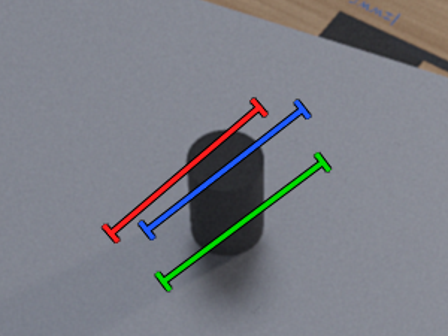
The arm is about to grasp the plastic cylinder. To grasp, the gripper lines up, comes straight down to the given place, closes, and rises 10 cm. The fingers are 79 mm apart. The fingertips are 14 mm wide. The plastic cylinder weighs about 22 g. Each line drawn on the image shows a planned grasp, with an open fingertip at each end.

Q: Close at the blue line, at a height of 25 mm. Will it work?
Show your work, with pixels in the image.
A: Open fingertips: (146, 230) and (302, 109)
Way in: clear.
The fingers overlap it by 15 mm from their tips.
Width at the pads: 27 mm
Once gripped, the pads press on it head-on.
Weight: about 22 g
Center of mass: (226, 193), 6 mm horizontally from the middle of where it's gripped
The pads can hold that.
Answer: Yes.
